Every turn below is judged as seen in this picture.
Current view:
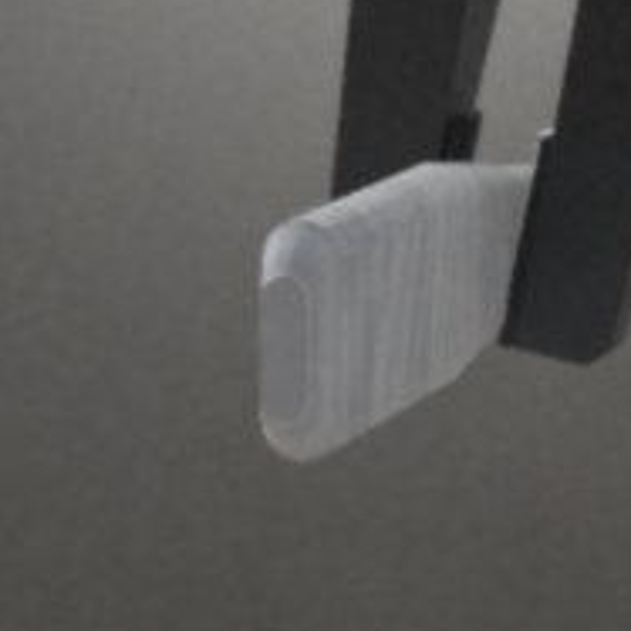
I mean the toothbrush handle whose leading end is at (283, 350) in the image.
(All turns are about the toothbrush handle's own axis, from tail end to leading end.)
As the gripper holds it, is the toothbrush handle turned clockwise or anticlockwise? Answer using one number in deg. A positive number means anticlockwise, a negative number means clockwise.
11
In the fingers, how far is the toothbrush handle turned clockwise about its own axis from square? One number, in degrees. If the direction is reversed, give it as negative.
-11
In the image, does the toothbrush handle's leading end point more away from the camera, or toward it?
Toward
